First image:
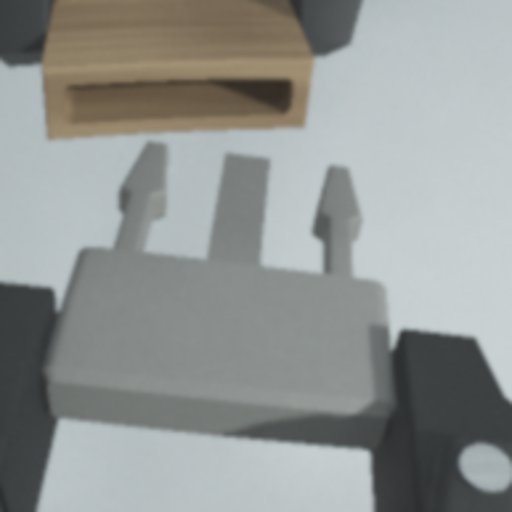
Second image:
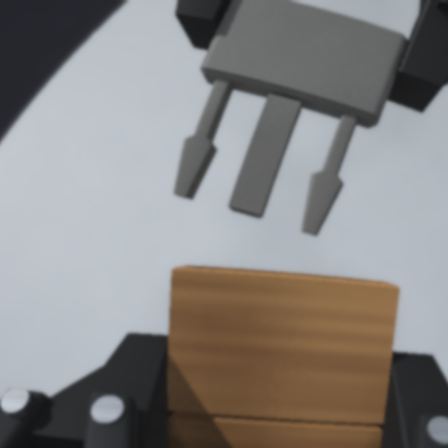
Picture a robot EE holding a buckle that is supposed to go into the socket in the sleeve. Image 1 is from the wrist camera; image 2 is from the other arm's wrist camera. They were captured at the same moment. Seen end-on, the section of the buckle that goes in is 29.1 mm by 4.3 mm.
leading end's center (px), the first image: (246, 167)
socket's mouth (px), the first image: (178, 99)
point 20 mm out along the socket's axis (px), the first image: (190, 186)
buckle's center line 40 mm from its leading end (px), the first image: (216, 415)
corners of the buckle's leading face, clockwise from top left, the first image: (145, 140), (350, 167), (344, 194), (144, 168)
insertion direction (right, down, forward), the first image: [-0.28, -0.72, 0.63]
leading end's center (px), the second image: (244, 214)
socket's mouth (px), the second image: (286, 273)
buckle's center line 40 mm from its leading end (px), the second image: (321, 16)
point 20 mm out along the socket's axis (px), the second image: (299, 152)
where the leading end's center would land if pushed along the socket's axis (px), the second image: (239, 268)
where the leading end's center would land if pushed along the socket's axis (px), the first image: (237, 129)

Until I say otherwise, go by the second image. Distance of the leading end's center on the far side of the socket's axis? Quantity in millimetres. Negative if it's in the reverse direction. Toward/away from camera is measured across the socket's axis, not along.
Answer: +5.4

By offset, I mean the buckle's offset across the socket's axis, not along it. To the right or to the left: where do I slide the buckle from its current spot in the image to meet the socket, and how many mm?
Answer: To the right, 7.9 mm

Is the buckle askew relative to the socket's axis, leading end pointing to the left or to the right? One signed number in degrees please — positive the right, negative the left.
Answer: -12

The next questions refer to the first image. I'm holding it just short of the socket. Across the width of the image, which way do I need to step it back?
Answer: To the left.
